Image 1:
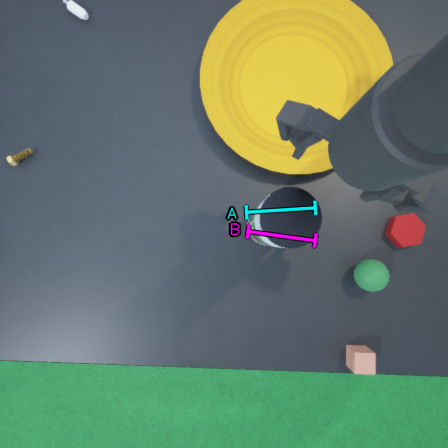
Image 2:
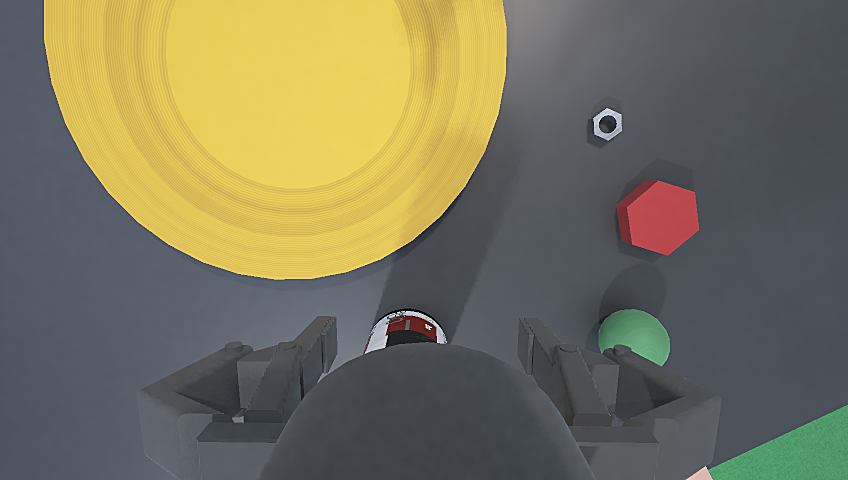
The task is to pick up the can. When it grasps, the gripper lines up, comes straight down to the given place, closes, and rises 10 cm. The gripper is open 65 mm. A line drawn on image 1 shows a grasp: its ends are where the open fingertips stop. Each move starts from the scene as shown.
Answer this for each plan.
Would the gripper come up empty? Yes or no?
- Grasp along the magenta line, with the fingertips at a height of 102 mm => No
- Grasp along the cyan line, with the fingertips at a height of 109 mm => No
